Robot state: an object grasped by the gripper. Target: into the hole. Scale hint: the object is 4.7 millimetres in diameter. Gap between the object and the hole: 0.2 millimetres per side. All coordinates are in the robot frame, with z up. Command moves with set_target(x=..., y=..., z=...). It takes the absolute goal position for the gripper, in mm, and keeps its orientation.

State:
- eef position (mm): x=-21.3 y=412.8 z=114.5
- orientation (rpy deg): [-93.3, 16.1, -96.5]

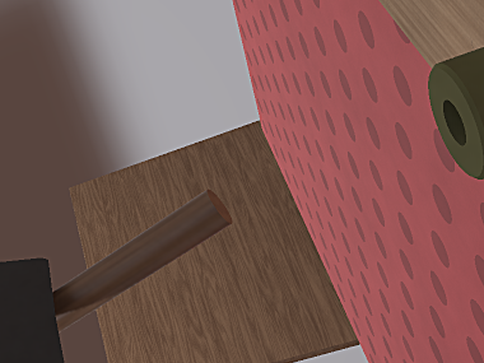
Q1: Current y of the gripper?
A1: 412.8 mm
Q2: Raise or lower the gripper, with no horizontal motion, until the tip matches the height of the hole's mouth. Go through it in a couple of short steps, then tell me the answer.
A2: Now at x=-21.3 y=412.8 z=114.5
Move by x=0.0 y=0.0 z=-24.3
x: -21.3 + 0.0 = -21.3
y: 412.8 + 0.0 = 412.8
z: 114.5 - 24.3 = 90.2
Answer: set_target(x=-21.3, y=412.8, z=90.2)
